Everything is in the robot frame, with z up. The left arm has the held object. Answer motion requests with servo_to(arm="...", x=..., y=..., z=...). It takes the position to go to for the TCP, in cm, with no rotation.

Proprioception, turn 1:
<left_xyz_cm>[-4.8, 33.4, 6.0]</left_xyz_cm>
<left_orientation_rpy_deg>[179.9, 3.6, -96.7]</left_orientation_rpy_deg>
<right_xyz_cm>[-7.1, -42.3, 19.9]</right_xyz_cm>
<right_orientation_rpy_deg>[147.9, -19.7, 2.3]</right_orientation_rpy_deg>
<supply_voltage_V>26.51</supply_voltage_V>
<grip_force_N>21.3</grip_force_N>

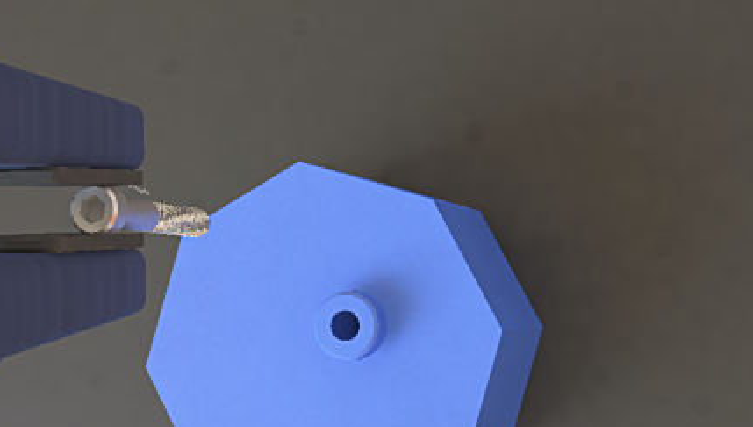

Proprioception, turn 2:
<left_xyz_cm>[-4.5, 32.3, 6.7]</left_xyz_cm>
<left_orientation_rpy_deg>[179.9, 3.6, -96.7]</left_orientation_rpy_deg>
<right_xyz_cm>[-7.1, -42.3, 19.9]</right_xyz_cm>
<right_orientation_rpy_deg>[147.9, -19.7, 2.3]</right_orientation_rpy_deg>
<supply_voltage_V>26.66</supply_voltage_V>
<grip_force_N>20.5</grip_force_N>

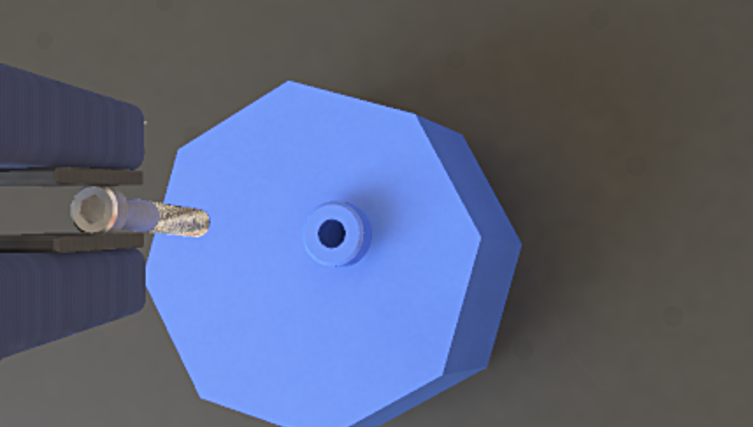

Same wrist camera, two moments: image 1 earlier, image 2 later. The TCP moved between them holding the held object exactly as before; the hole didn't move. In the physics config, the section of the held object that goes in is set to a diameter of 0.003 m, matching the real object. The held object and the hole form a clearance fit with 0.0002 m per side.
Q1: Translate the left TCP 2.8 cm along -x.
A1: servo_to(arm="left", x=-7.3, y=32.3, z=6.7)
